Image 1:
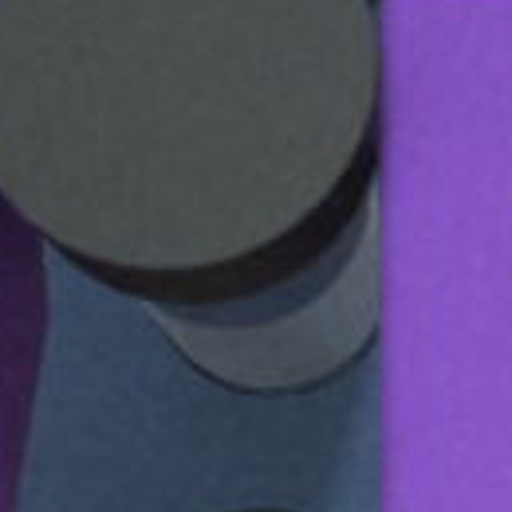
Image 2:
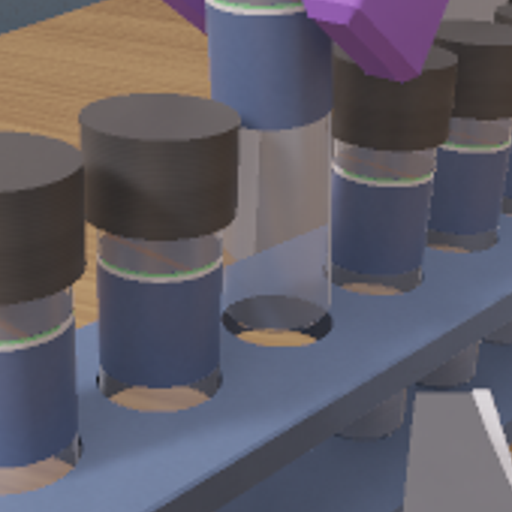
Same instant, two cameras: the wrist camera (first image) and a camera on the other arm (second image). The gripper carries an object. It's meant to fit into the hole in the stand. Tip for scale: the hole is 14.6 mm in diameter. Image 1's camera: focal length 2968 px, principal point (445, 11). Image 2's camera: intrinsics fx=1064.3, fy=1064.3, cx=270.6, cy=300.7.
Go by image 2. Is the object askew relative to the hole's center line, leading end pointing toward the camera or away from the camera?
Away
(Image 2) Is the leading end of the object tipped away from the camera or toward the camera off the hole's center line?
Away
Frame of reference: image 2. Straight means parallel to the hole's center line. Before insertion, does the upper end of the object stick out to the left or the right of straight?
left
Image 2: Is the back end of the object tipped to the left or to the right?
left
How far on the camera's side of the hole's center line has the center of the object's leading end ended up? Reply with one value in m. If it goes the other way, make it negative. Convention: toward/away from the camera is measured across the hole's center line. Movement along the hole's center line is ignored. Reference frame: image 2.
0.0001
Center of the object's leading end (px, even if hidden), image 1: (272, 272)
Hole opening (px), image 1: (274, 274)
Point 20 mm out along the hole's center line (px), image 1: (251, 270)
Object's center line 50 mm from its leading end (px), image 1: (184, 97)
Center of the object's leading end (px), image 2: (277, 306)
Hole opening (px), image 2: (277, 319)
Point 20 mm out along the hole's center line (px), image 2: (285, 174)
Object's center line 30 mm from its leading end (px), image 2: (271, 87)
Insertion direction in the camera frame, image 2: [-0.05, 0.89, 0.45]
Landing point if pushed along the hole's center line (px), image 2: (276, 320)
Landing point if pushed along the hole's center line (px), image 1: (274, 272)
